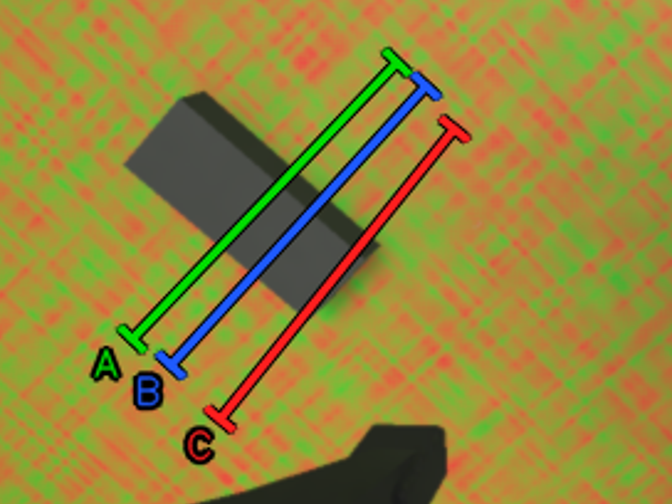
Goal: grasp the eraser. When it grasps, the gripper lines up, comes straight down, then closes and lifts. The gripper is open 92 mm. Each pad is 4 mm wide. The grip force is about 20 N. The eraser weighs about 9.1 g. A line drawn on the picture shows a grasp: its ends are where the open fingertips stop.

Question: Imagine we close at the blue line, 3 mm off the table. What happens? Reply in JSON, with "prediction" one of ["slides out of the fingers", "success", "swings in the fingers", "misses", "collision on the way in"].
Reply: {"prediction": "success"}
